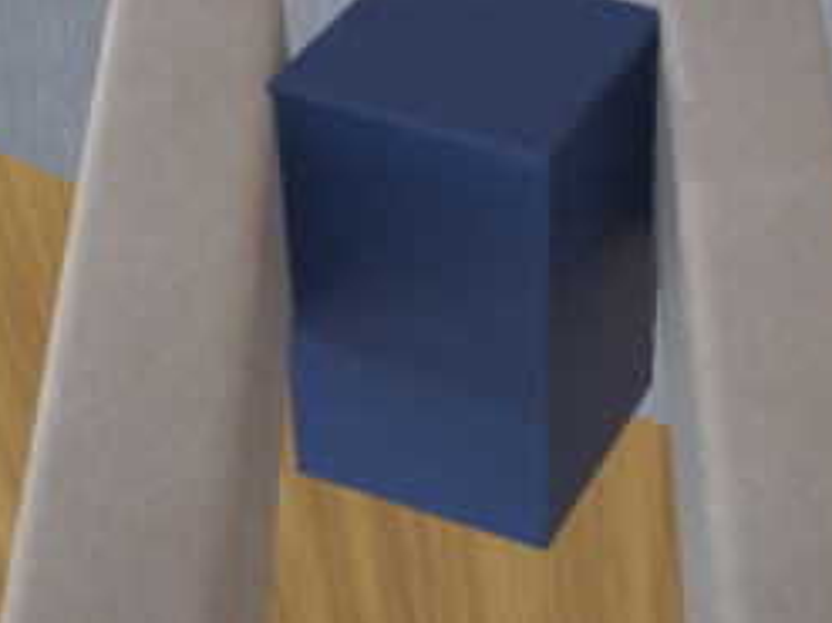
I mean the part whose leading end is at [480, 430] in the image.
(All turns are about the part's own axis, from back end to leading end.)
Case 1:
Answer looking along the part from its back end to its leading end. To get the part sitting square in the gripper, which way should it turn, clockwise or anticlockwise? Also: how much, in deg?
26 degrees anticlockwise
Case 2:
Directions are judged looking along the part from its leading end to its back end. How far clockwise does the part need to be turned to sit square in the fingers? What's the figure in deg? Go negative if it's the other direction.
26
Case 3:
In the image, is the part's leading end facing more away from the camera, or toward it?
away
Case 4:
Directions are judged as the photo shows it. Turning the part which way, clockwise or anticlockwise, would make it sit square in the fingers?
anticlockwise
